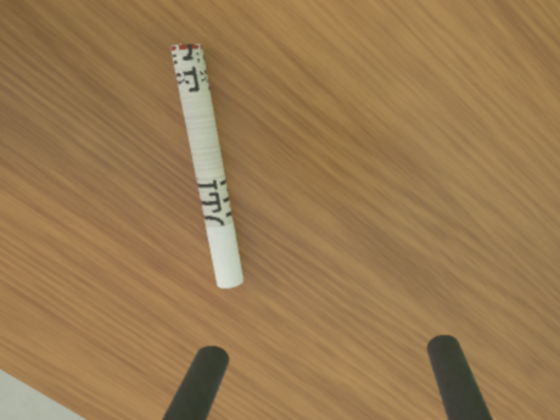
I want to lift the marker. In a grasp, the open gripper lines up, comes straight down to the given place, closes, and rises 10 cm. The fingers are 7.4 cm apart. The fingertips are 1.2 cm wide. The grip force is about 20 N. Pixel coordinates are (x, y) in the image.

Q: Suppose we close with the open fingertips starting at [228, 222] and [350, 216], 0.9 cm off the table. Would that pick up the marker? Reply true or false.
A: false
